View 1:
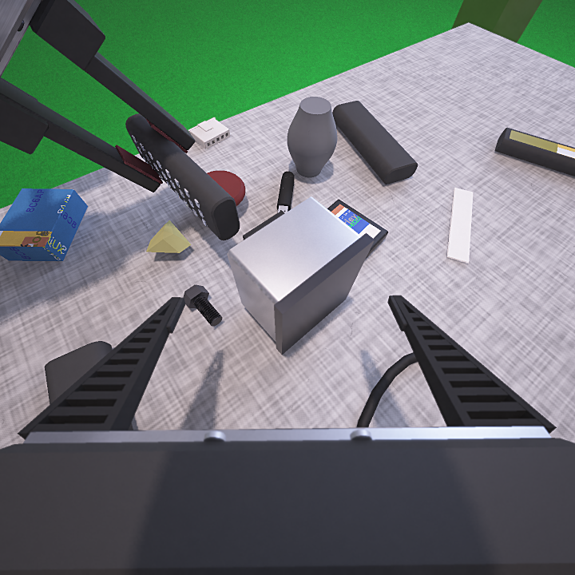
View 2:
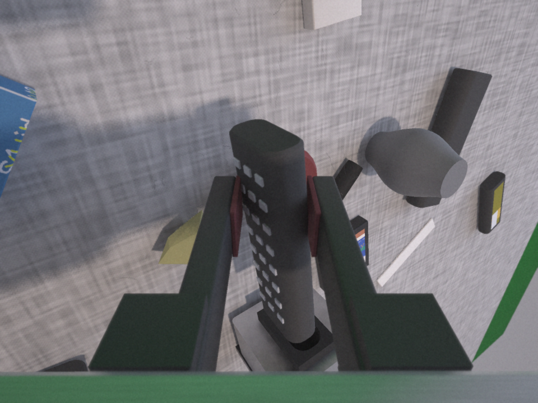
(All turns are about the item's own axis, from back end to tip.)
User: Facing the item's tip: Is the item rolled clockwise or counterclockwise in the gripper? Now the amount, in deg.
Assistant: Clockwise, 32 degrees
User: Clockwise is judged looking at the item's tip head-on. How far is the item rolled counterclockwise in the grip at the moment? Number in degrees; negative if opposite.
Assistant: -32
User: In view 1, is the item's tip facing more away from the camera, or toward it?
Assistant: Toward
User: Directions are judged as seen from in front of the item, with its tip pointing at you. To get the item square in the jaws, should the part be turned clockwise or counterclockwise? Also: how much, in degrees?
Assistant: Counterclockwise, 32 degrees
